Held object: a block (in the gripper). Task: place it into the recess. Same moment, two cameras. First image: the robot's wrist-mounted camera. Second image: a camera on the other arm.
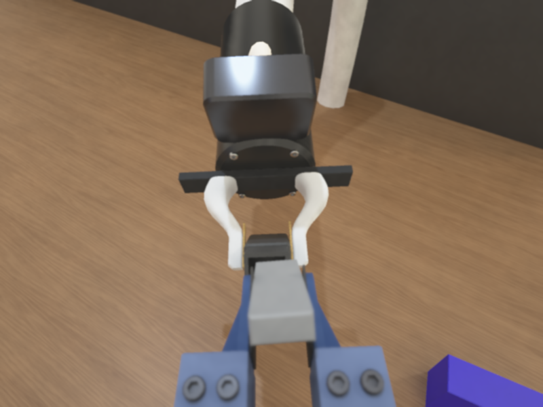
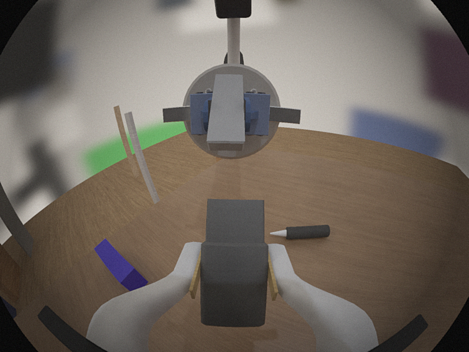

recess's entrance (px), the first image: (266,266)
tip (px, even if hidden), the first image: (277,269)
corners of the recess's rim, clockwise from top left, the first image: (247,257), (285,256), (286,275), (248,277)
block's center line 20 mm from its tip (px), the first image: (278,287)
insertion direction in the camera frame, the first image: [0.01, -0.05, 1.00]
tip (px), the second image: (225,147)
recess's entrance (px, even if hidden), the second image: (235,202)
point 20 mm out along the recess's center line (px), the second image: (236,157)
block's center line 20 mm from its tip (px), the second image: (227,112)
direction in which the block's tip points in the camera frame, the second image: [-0.01, 0.93, -0.36]
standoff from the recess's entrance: 23 mm
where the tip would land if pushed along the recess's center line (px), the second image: (223,200)
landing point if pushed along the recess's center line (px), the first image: (276,257)
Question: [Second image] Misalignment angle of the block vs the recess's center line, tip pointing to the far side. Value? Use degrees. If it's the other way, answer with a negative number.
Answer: -2
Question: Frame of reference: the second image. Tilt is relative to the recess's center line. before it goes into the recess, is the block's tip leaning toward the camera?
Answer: yes
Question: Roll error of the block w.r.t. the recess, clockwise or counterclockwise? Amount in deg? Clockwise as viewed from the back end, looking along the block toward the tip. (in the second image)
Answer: 2° counterclockwise
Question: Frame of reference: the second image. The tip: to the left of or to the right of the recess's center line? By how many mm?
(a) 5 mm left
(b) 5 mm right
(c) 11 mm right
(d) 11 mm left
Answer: a
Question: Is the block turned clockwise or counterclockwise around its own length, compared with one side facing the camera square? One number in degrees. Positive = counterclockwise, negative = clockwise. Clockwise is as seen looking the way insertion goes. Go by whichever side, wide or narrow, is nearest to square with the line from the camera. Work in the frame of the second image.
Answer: -2
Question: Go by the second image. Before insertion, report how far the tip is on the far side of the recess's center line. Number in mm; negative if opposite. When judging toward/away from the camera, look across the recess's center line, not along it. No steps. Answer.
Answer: -4
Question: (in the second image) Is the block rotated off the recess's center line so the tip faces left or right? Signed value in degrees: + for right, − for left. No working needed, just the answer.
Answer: +1
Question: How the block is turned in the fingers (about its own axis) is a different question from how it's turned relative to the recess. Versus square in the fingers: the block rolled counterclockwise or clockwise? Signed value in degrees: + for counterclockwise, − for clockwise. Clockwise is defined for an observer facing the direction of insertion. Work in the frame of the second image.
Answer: +2
